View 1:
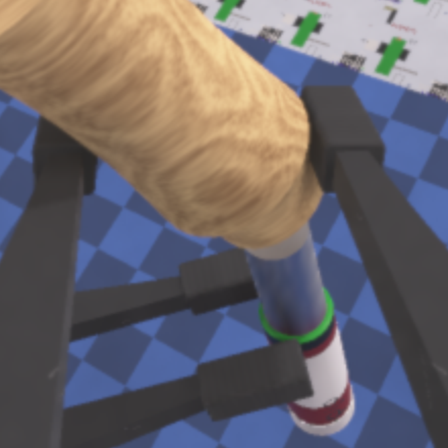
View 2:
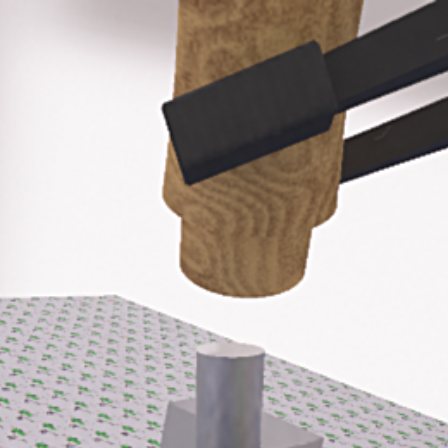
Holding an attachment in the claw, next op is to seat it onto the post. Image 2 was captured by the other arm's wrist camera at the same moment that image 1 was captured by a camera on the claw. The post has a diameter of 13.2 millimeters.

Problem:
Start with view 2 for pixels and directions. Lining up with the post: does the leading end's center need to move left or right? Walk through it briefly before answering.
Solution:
Leading end at [242, 266], post at [230, 349]
Gap along the axis ≈ 15.1 mm
Pushed straight on, it lands at [239, 348]
Its miss has a component of 8.7 px right
Scale that way ≈ 5.23 px/mm
Offset = 8.7 / 5.23 = 1.7 mm
Answer: left
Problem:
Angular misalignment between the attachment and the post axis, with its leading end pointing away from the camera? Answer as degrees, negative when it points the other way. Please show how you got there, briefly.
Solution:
If it were straight, the attachment would be seen about 84° from end-on
It's seen about 62° from end-on
Its back end leans 84 - 62 = 22° closer to the camera, so its leading end points farther from the camera
Answer: 22
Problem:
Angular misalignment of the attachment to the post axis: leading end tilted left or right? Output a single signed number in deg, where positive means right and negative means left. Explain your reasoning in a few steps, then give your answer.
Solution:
Leading end at [242, 266]
30 mm back along its center line: [260, 86]
If it were straight, that would be at [248, 78]
The difference has a component of 12.1 px right
At about 6.25 px/mm, that's 12.1 / 6.25 = 1.9 mm
Its back end leans asin(1.9 / 30) = 4° that way, so its leading end points left
Answer: -4
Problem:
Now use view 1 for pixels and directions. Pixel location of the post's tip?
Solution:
[274, 230]
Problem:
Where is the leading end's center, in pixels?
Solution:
[266, 188]
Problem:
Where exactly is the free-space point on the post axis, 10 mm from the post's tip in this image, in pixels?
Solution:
[265, 198]
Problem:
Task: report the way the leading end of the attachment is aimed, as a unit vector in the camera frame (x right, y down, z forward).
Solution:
[0.59, 0.52, 0.62]
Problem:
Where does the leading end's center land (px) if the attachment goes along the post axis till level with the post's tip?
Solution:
[279, 236]
